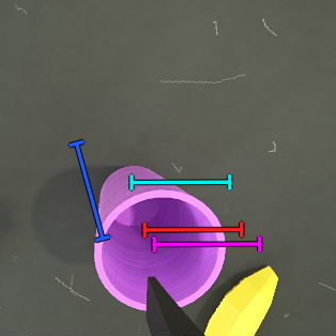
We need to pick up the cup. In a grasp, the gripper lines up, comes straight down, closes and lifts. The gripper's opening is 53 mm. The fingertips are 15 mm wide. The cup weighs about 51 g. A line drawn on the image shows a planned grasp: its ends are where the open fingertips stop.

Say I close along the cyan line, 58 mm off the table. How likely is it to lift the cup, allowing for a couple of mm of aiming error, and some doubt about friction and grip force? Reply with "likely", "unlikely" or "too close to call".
unlikely
